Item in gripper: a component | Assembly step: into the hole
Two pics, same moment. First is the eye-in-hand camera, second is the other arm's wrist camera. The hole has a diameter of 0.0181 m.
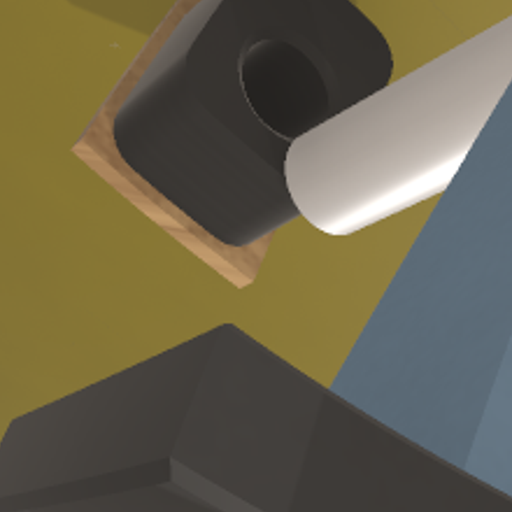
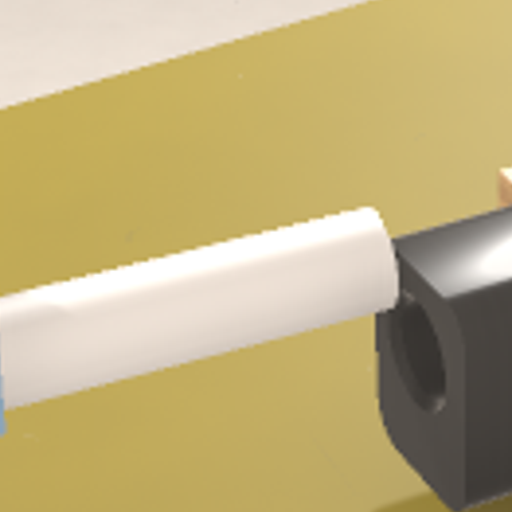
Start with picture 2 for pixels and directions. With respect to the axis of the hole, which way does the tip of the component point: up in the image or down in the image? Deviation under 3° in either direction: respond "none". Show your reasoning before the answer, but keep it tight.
Tip at [377, 258]
50 mm back along its center line: [100, 329]
If it were straight, that would be at [105, 335]
The difference has a component of 7.3 px up in the image
At about 6.24 px/mm, that's 7.3 / 6.24 = 1.2 mm
Its tail end leans asin(1.2 / 50) = 1° that way, so its tip points down in the image
Answer: none
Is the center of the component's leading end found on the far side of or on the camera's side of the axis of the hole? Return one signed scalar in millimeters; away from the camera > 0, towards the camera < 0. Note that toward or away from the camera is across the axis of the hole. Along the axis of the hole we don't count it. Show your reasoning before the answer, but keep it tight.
Picture 2: tip at [377, 258], hole at [416, 352]
Picture 1: tip at [328, 183], hole at [292, 84]
Let g be the gap along the axis, d the offset away from picture 2's camera, and s the offset downward in picture 2
s ≈ -17.1 mm
In picture 2 it looks 1.9 mm out along the axis: 0.93 g + 0.38 d + 0.01 s = 1.9
In picture 1 it looks 16.1 mm across the axis (down is positive): 0.61 d - 0.8 s = 16.1
Solving: g = 0.6 mm, d = 4.0 mm
Answer: 4.0
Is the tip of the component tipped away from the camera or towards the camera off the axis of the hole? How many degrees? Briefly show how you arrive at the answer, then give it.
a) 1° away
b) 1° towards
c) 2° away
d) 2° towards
If it were straight, the component would be seen about 68° from end-on
It's seen about 70° from end-on
Its tail end leans 70 - 68 = 2° away from the camera, so its tip points towards the camera
Answer: d
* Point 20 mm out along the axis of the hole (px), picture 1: [365, 32]
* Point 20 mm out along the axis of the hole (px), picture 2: [311, 384]
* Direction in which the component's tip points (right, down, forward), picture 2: [0.90, -0.30, 0.31]
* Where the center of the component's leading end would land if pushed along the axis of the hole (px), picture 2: [380, 258]
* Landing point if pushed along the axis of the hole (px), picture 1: [326, 184]
